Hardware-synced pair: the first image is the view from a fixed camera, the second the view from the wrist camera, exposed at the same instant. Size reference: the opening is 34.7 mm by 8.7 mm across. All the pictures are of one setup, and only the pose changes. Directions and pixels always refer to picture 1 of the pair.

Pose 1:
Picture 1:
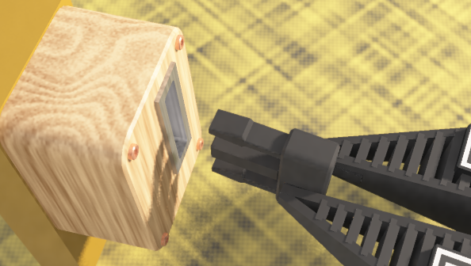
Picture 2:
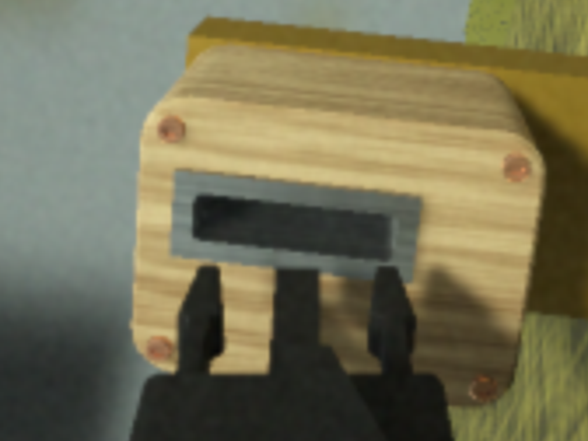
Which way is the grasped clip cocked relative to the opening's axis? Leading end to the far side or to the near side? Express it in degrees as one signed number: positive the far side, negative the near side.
-1
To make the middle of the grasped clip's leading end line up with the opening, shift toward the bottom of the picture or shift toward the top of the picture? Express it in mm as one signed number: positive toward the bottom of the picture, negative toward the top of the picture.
-4
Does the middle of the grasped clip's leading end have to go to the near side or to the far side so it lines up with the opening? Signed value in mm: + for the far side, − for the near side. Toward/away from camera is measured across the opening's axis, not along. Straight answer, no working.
-1
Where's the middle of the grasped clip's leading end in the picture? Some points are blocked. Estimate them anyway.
(214, 141)
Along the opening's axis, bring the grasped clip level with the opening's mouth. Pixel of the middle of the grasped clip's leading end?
(175, 133)
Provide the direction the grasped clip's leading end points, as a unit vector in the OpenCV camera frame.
[-0.94, -0.34, 0.04]

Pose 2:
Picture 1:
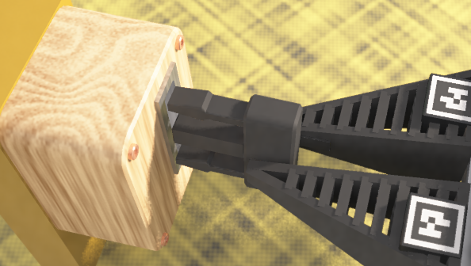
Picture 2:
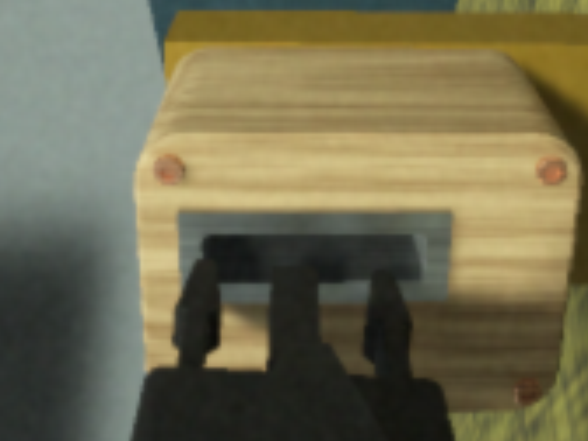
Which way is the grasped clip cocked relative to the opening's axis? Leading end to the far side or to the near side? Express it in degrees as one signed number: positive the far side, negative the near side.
-1
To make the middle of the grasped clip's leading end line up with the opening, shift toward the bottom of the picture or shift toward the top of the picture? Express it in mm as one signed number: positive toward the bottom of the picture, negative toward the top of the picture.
-2
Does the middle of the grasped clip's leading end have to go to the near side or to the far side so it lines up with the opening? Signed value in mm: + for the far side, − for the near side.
5
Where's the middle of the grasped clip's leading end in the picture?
(176, 126)
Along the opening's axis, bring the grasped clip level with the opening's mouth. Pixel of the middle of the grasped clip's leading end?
(171, 125)
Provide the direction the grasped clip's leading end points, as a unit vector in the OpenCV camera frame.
[-0.97, -0.22, 0.06]

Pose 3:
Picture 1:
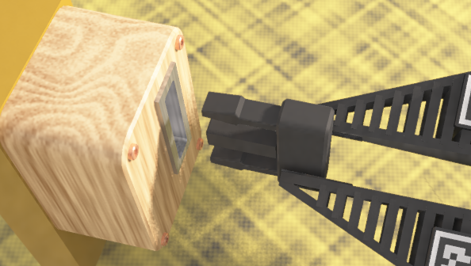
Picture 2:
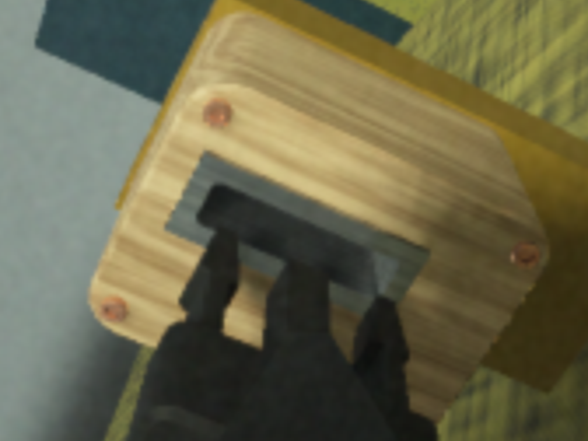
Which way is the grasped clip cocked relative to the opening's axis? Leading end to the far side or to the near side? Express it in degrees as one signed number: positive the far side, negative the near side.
0
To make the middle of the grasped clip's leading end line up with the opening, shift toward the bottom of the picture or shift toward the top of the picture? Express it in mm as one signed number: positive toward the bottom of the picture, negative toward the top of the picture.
0
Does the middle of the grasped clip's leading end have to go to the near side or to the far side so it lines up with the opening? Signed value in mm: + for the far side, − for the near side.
0
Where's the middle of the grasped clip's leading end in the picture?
(209, 128)
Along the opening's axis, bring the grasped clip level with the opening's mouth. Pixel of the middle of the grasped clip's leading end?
(176, 121)
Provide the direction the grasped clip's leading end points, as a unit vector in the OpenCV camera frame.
[-0.98, -0.20, 0.07]

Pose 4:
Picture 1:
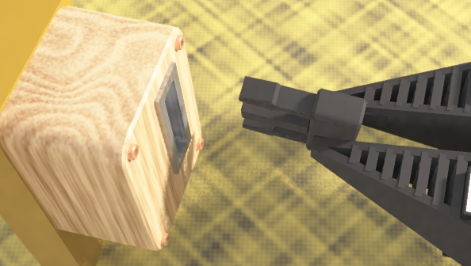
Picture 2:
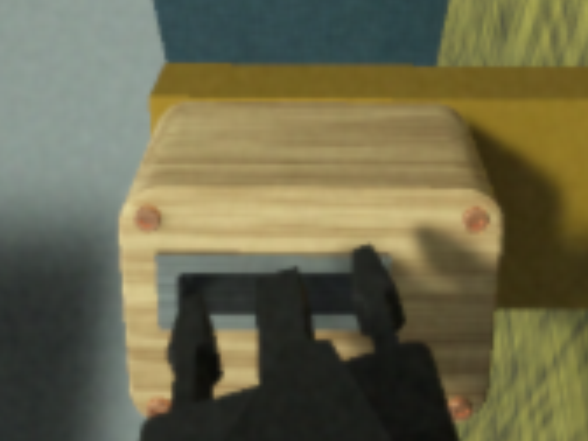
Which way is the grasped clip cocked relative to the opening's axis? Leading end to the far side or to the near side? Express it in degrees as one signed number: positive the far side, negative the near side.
-4
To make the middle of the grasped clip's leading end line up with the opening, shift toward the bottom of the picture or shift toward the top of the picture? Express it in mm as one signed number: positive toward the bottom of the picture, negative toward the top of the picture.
11
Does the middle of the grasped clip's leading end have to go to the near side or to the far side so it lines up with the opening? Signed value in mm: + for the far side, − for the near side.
-10
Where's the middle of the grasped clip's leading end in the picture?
(243, 103)
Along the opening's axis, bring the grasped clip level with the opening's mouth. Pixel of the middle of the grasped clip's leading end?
(191, 92)
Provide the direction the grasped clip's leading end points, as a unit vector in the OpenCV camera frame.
[-0.97, -0.25, -0.01]

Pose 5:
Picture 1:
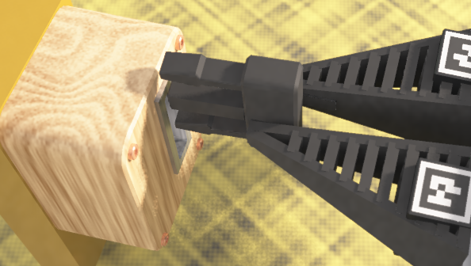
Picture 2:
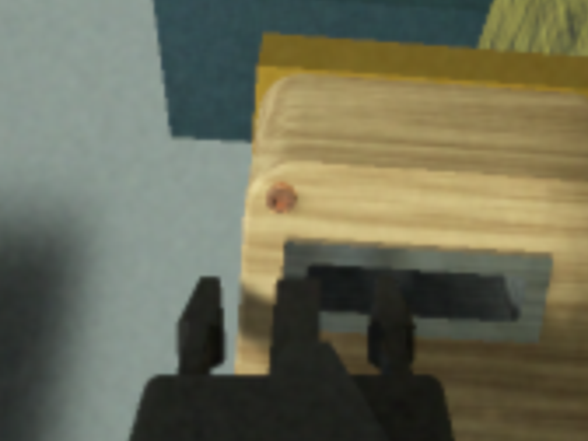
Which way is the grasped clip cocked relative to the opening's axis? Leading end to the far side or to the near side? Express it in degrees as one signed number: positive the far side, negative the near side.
-2
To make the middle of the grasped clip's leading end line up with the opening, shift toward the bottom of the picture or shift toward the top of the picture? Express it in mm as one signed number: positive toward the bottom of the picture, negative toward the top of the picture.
9
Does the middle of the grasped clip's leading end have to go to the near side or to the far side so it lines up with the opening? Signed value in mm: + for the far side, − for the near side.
16
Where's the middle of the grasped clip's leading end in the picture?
(171, 91)
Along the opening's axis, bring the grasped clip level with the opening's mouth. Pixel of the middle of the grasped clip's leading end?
(167, 90)
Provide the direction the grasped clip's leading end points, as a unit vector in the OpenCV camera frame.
[-0.99, -0.16, 0.05]

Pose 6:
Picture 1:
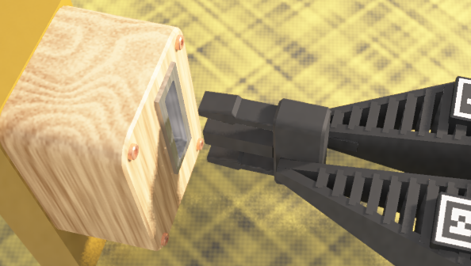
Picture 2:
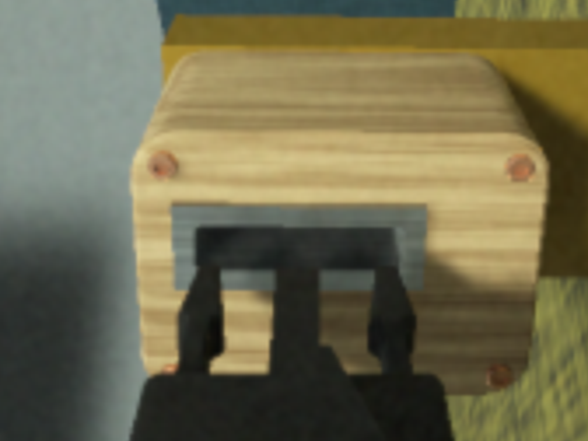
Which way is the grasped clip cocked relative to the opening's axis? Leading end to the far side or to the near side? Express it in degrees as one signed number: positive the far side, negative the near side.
0
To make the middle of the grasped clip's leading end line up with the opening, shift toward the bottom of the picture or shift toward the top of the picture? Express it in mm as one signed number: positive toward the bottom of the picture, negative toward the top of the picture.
0
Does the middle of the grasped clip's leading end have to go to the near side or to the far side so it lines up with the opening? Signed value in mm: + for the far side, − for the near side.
0
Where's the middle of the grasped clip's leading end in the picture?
(206, 128)
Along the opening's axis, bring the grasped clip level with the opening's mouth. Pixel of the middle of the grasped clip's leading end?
(176, 121)
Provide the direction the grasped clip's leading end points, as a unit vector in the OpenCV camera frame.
[-0.98, -0.21, 0.07]
